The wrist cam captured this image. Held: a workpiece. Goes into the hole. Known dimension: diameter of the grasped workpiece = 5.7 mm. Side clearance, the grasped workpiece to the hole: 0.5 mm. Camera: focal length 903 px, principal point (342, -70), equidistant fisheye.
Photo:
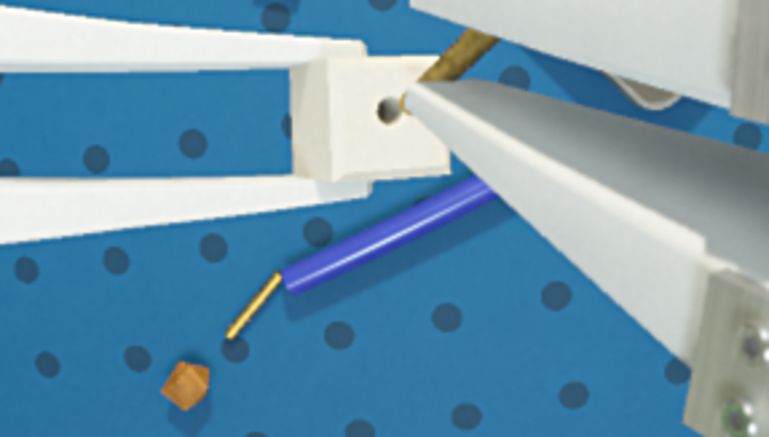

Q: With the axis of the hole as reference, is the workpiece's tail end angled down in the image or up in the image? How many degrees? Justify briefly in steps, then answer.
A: Tip at (410, 104)
30 mm back along its center line: (469, 47)
If it were straight, that would be at (481, 99)
The difference has a component of 52.4 px up in the image
At about 5.39 px/mm, that's 52.4 / 5.39 = 9.7 mm
Its tail end leans asin(9.7 / 30) = 19° that way, so its tip points down in the image
So: 19 deg up
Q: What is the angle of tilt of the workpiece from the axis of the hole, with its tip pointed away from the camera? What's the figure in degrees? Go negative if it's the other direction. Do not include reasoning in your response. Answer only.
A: 2
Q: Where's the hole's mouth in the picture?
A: (391, 111)
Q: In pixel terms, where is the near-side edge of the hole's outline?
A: (377, 112)
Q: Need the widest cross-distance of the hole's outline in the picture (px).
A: 29
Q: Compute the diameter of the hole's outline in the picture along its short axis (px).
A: 27
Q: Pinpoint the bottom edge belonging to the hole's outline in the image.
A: (391, 126)
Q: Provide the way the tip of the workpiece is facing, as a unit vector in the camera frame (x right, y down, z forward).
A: [-0.30, 0.51, 0.80]
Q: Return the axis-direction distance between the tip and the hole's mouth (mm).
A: 11.7
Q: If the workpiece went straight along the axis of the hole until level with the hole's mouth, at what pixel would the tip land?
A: (388, 106)
